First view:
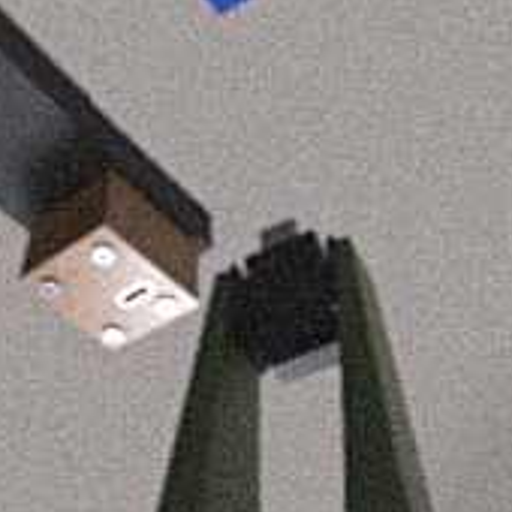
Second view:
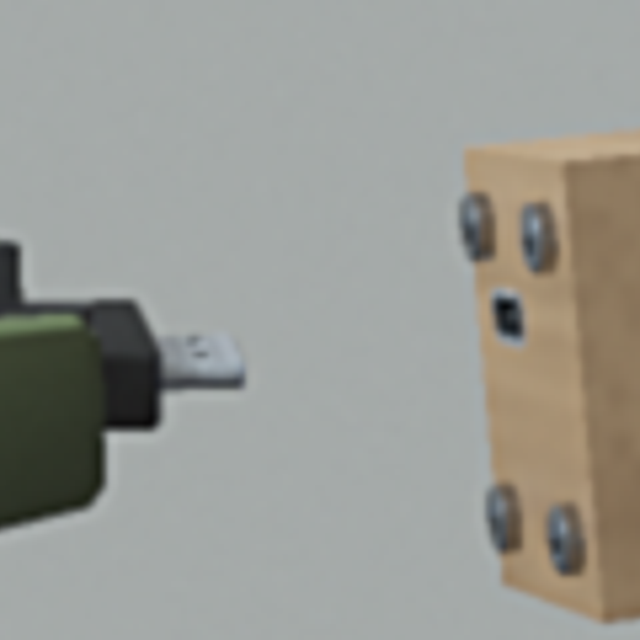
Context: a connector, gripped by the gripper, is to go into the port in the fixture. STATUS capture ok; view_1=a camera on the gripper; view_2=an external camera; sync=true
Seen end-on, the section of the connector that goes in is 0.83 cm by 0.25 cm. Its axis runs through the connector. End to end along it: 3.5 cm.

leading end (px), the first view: (277, 227)
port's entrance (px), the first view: (135, 294)
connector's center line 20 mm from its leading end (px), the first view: (296, 301)
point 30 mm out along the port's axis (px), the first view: (128, 397)
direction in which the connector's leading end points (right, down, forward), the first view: [-0.17, -0.53, 0.83]
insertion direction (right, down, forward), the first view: [-0.07, -0.52, 0.85]
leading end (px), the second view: (239, 361)
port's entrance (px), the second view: (509, 317)
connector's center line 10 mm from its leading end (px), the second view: (111, 365)
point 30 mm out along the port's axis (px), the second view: (100, 362)
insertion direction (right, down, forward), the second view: [0.96, -0.11, 0.24]
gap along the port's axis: 11.1 mm
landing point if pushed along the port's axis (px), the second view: (377, 345)
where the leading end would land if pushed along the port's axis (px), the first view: (273, 192)
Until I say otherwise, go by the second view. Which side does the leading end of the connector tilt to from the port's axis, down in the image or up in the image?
down
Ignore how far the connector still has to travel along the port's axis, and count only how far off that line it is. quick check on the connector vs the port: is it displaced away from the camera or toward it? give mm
away from the camera, 43.8 mm
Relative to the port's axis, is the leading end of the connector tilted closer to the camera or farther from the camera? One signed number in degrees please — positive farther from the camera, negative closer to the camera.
-3
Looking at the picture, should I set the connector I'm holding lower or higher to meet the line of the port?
higher
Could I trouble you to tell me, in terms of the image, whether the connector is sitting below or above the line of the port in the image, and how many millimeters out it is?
Below, 1.0 mm
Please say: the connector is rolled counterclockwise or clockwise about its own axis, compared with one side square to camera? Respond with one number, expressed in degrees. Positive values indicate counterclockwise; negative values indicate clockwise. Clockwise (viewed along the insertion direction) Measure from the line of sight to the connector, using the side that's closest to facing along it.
-18
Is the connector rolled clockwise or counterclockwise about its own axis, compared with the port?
clockwise
